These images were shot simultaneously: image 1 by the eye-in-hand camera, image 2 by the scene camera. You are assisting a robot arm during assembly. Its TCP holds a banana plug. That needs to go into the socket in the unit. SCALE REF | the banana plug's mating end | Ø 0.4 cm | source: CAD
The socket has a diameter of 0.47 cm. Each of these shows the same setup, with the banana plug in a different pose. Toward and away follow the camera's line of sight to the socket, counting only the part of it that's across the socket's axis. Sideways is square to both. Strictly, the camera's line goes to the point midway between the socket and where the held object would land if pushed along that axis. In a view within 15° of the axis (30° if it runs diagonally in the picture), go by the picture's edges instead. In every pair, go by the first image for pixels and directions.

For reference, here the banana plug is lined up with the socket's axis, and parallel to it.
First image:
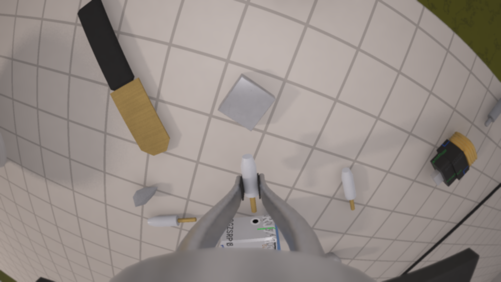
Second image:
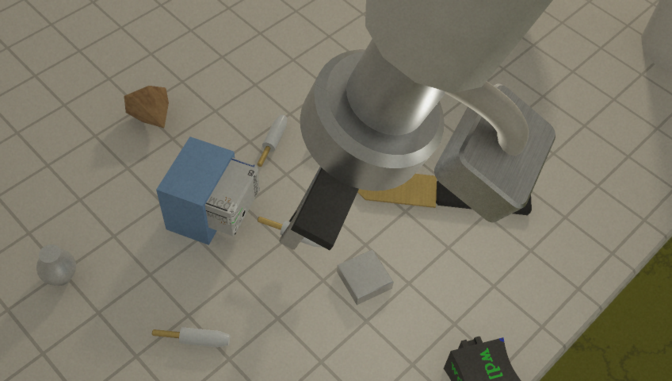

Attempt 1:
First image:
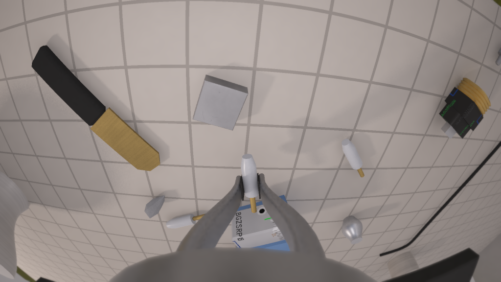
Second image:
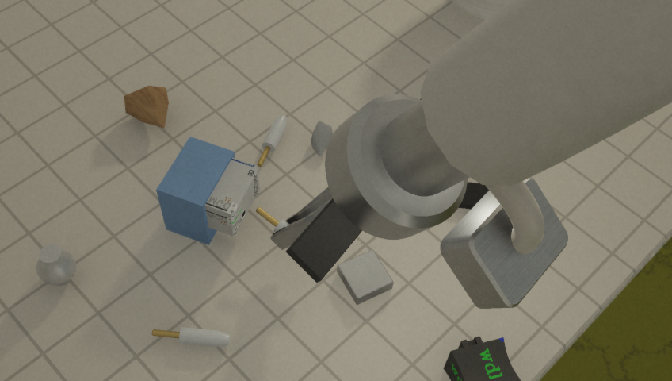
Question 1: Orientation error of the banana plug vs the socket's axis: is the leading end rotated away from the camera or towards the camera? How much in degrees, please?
towards, 6°

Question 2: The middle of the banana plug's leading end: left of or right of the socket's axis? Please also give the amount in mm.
left, 5.4 mm

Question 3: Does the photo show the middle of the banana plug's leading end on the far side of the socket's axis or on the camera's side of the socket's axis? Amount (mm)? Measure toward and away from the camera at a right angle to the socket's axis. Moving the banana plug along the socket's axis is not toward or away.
camera's side, 3.3 mm

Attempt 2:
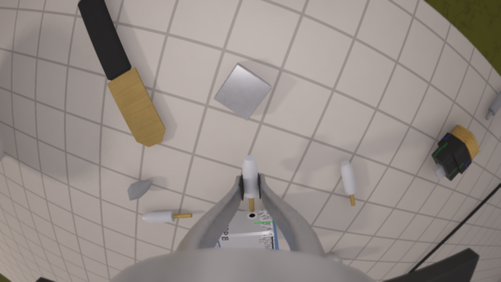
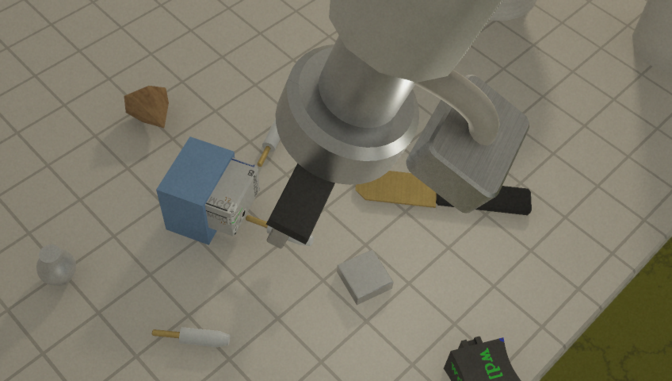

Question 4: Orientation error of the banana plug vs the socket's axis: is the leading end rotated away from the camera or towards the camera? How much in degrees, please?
away, 6°

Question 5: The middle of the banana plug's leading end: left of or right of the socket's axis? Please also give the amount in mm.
right, 0.3 mm

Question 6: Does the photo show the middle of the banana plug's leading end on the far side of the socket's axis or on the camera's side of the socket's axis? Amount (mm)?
far side, 3.1 mm
